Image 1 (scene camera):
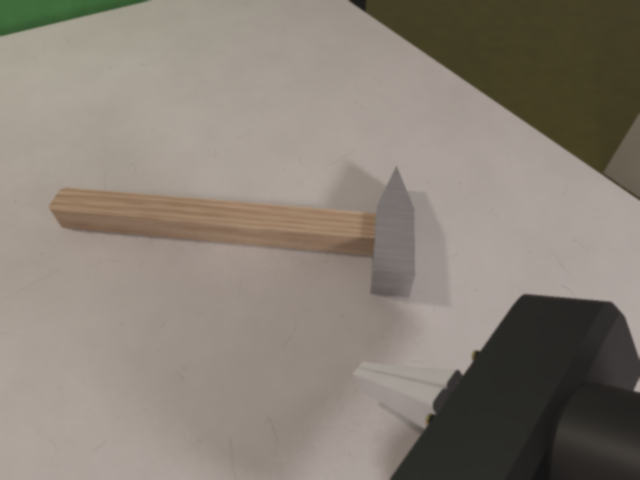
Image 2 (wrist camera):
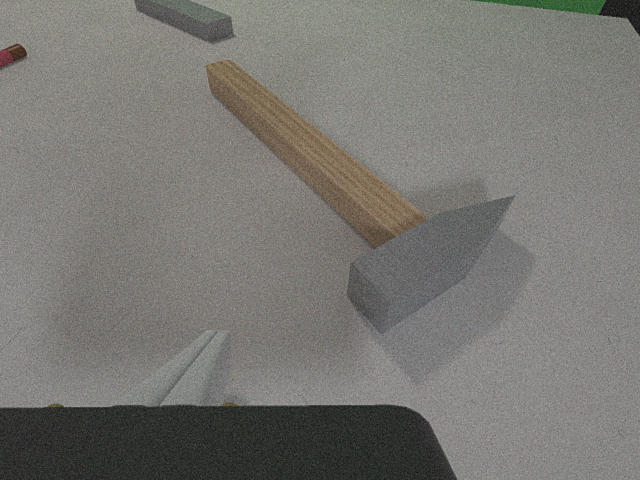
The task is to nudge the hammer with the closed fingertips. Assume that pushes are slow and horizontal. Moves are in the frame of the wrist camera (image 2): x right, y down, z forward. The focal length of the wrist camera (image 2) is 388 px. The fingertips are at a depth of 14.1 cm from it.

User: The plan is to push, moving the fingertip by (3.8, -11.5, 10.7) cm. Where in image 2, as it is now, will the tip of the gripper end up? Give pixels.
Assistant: (321, 122)

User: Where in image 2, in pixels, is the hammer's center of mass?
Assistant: (405, 238)

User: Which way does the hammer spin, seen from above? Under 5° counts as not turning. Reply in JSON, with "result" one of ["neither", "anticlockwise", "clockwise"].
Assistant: {"result": "clockwise"}
